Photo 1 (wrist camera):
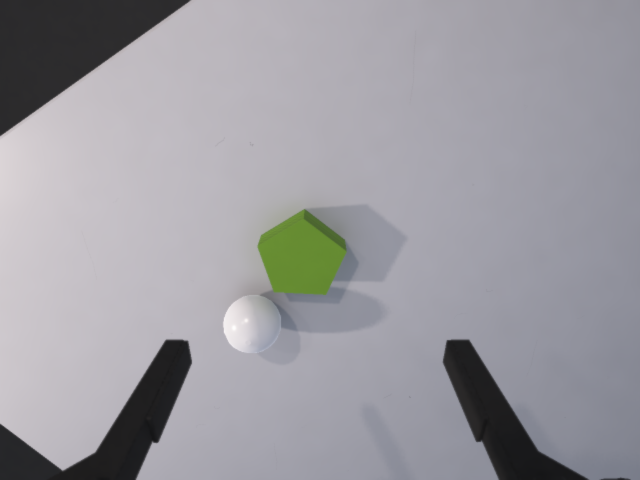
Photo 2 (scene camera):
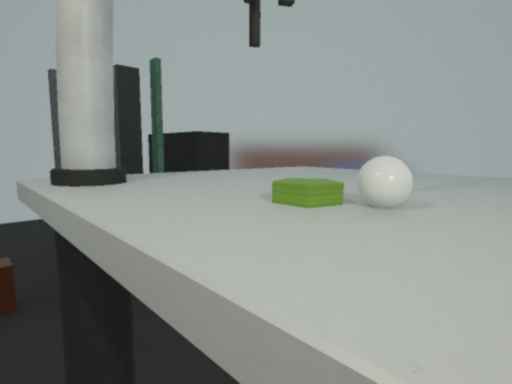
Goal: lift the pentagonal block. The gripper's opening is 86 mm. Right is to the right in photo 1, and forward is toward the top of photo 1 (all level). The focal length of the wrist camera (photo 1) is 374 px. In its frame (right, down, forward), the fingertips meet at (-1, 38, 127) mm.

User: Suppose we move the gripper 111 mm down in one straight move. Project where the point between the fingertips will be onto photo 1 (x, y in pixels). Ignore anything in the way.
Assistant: (317, 224)

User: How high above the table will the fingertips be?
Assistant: 36 mm

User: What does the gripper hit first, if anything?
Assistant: Nothing

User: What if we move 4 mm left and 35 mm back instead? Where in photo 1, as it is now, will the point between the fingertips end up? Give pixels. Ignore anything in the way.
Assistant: (308, 423)

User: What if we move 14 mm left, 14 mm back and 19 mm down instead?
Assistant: (282, 345)

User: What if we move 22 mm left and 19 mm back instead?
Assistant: (257, 391)

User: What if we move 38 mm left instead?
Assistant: (206, 352)
